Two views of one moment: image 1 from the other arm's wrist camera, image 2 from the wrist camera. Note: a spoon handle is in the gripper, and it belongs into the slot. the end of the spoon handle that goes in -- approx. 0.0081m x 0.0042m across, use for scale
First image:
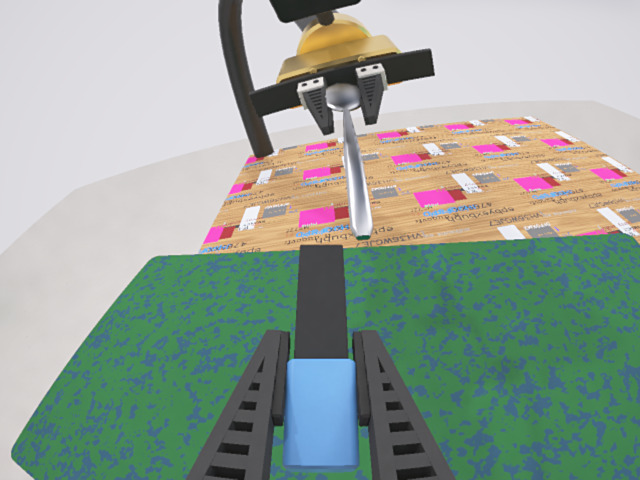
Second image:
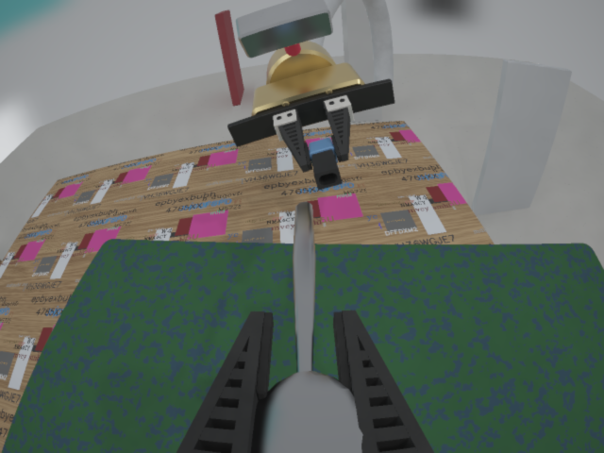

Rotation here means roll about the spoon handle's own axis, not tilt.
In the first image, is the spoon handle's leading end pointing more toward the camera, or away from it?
toward

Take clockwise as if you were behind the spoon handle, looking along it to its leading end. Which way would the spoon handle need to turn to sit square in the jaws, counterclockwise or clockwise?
clockwise

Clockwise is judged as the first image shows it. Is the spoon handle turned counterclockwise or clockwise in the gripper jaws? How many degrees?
10.8° clockwise

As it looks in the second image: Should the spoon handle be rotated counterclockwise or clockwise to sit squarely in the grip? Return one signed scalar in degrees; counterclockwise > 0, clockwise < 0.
-10.8
